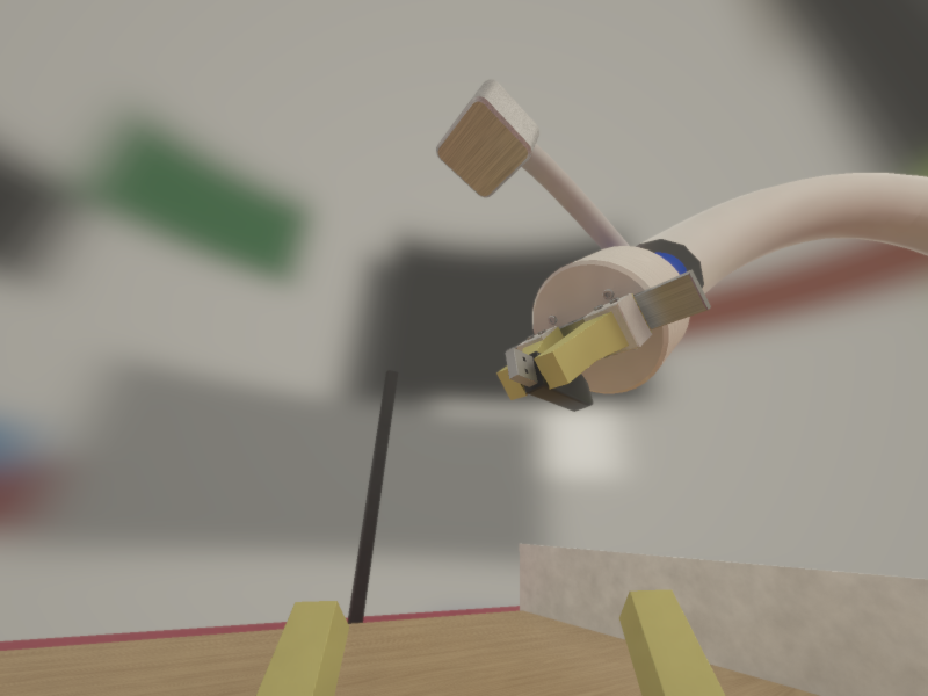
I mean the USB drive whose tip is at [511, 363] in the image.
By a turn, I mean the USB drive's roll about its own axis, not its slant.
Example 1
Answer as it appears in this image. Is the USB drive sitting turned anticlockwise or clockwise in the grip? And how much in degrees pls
11 degrees anticlockwise

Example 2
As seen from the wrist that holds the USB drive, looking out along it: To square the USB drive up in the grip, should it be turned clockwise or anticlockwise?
anticlockwise
